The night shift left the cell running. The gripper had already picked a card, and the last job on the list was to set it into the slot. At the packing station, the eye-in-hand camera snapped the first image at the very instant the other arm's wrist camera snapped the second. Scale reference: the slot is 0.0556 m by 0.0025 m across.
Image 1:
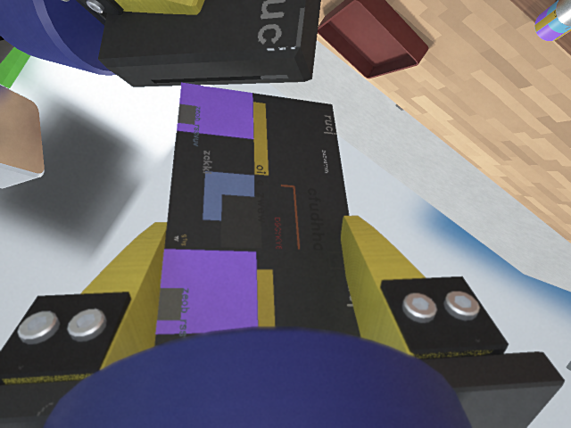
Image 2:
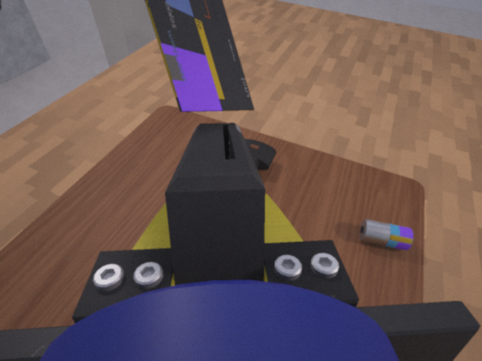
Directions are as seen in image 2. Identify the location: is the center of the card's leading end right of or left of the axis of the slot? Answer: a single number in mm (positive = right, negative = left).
0

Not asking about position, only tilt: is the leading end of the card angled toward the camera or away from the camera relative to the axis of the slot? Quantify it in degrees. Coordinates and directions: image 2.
Toward, 14°

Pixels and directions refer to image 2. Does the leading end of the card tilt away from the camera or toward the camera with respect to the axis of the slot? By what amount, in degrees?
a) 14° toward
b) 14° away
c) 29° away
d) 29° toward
a

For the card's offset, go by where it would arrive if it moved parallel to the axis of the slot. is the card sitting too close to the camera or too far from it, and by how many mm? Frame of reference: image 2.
too far from the camera, 19 mm

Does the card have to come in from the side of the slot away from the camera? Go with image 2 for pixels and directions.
Yes

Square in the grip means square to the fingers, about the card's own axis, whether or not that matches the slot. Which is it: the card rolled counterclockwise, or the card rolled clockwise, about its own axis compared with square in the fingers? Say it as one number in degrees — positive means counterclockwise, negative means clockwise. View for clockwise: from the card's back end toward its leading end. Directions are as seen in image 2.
-12

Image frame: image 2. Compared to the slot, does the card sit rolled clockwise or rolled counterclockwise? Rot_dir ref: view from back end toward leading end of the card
Clockwise

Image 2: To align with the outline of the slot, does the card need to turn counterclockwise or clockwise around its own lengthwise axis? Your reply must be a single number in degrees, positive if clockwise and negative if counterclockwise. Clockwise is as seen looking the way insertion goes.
-29

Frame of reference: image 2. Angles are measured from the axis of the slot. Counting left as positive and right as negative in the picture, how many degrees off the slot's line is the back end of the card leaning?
15°

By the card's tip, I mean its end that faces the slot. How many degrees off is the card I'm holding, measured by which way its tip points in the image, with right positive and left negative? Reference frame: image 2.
15°

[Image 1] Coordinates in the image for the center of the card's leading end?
[260, 94]

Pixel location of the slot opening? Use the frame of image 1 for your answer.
[216, 79]

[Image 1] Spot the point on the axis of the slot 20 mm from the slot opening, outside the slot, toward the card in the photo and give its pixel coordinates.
[208, 130]

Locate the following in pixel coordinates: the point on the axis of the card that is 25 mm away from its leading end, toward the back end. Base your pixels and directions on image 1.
[262, 152]

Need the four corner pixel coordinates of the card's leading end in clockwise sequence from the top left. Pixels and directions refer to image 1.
[185, 82], [328, 103], [327, 105], [185, 84]

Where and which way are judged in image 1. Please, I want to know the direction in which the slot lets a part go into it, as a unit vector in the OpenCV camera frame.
[0.12, -0.98, 0.13]

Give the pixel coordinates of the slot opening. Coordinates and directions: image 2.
[227, 137]

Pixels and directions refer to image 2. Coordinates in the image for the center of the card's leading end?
[225, 110]

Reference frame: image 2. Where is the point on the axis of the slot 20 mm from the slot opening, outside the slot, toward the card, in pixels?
[225, 71]

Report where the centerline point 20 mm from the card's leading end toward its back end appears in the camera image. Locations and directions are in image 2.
[209, 58]

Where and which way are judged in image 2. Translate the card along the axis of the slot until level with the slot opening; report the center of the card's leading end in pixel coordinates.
[225, 128]

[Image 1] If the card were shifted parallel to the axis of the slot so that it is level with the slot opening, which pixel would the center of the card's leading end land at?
[262, 77]
